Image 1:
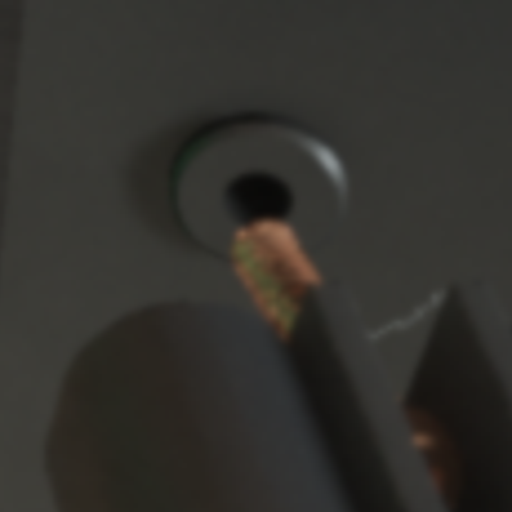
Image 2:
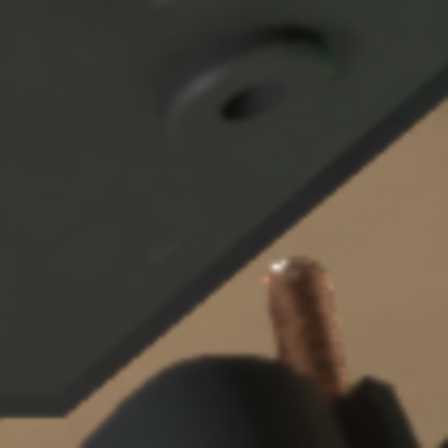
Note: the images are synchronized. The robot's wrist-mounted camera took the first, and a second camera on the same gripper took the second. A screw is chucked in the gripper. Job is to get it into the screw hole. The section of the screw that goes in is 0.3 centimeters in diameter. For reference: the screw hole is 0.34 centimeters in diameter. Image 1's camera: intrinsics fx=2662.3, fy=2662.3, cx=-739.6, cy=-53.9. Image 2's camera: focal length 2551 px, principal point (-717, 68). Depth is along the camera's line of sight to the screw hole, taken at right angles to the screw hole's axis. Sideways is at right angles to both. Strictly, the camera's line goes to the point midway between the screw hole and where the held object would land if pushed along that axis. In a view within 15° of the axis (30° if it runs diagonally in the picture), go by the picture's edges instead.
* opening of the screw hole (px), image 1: (257, 200)
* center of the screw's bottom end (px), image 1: (261, 247)
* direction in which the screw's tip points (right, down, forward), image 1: [0.00, -0.44, 0.90]
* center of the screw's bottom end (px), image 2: (294, 274)
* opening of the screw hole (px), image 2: (252, 101)
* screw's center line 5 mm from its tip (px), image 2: (311, 362)
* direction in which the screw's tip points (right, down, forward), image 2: [0.09, -0.77, 0.64]
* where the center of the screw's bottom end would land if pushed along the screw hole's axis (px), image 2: (222, 131)
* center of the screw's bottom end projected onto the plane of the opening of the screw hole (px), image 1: (260, 156)

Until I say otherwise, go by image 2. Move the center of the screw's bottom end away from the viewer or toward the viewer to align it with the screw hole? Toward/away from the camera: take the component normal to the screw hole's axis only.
toward

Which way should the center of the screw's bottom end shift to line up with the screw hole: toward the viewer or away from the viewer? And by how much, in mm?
toward, 1.7 mm

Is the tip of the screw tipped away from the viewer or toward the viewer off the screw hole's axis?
away

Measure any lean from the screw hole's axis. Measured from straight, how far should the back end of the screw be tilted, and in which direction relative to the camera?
13°, away from the camera

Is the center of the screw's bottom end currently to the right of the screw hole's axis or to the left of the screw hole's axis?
left

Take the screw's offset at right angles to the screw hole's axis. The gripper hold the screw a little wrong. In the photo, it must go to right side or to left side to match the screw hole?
Right side

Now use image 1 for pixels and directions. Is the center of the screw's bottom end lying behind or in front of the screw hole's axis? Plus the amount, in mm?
in front, 2.5 mm
